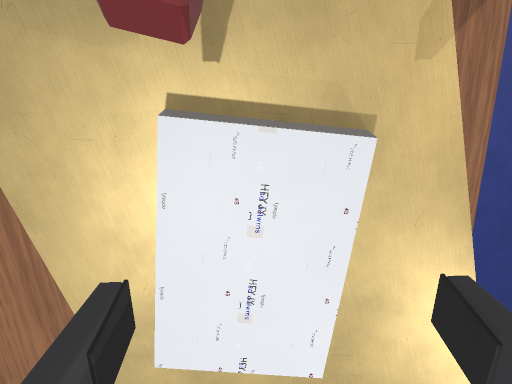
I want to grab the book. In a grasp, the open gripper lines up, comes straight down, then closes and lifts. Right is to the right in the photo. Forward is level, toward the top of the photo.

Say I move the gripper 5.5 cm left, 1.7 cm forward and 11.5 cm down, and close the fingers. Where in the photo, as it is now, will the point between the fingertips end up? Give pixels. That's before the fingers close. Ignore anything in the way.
(168, 147)

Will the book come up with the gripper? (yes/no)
no
